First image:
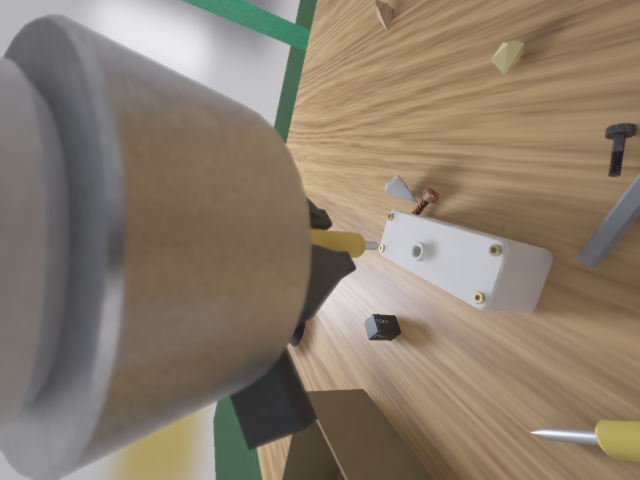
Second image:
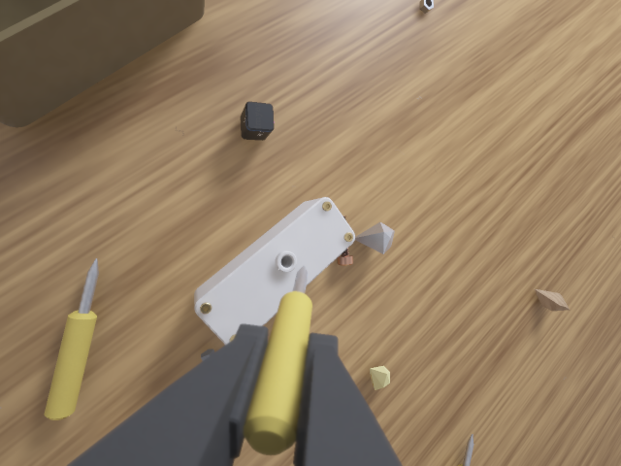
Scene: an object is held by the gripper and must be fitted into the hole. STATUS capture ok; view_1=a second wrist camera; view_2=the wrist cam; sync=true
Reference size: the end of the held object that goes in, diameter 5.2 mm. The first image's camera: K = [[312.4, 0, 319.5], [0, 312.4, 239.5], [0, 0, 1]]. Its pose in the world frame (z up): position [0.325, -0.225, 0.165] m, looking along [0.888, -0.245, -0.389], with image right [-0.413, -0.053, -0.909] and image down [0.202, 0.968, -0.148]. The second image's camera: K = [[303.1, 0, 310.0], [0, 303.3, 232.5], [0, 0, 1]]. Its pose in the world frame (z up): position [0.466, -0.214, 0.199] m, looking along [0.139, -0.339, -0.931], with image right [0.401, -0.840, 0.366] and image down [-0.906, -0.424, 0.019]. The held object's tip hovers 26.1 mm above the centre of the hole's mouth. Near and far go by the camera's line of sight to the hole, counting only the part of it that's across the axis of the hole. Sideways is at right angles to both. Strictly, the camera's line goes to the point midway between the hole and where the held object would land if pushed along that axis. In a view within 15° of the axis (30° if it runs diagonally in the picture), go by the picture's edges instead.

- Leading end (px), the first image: [379, 245]
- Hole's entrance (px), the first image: [416, 251]
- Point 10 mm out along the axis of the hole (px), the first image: [402, 248]
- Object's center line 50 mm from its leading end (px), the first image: [334, 245]
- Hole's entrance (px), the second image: [287, 261]
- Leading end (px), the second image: [304, 266]
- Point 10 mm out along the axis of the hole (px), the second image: [292, 264]
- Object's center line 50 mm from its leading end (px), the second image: [288, 340]
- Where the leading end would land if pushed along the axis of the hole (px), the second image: [287, 260]
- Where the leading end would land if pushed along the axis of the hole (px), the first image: [415, 251]
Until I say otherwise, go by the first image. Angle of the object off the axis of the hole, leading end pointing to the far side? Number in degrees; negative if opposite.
33
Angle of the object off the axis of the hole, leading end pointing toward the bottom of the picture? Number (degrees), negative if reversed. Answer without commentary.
-4
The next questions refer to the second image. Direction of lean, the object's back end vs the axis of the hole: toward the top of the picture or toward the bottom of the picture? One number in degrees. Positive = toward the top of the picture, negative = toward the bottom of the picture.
-29
